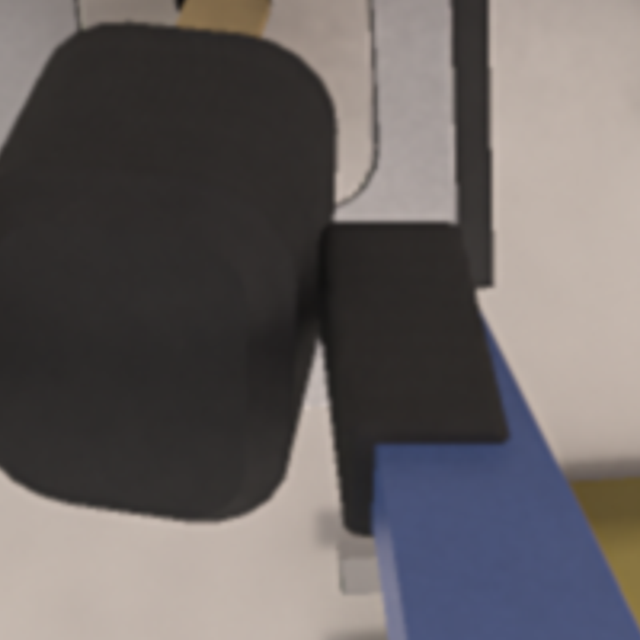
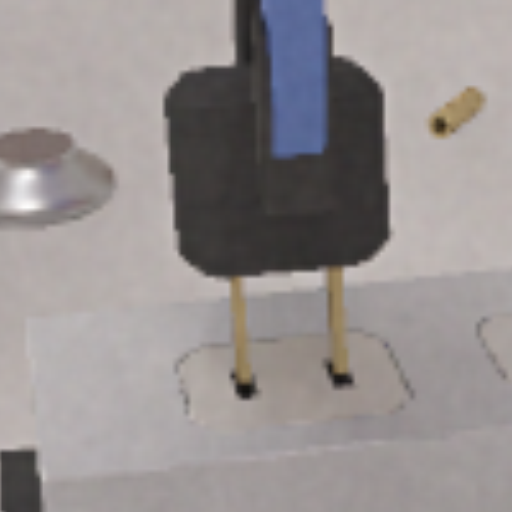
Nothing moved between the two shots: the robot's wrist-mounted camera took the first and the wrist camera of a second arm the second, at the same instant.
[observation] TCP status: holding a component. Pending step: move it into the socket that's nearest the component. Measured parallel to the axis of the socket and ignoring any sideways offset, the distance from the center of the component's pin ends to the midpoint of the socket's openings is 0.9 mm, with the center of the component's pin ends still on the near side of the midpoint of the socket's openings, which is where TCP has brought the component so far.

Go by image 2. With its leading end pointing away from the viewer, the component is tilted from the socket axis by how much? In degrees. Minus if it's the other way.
-12
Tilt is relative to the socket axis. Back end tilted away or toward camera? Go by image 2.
away
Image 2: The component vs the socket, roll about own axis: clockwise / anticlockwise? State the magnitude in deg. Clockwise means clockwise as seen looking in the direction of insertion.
4 degrees clockwise
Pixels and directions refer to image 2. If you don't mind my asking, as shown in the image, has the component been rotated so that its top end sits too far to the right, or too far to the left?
Its top end sits 3° too far to the left.
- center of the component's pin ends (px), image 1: [230, 69]
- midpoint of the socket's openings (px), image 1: [228, 63]
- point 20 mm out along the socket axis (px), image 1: [237, 195]
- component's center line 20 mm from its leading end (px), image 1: [180, 205]
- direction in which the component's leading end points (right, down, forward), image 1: [0.21, -0.41, 0.89]
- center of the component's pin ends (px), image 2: [291, 372]
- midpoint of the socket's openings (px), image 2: [291, 378]
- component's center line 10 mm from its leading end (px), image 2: [286, 299]
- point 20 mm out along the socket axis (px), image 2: [288, 240]
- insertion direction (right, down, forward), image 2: [0.03, 0.89, 0.46]
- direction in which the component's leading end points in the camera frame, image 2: [0.08, 0.96, 0.26]
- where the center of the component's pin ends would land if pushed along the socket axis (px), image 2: [292, 378]
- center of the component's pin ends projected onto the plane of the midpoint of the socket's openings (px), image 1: [230, 63]
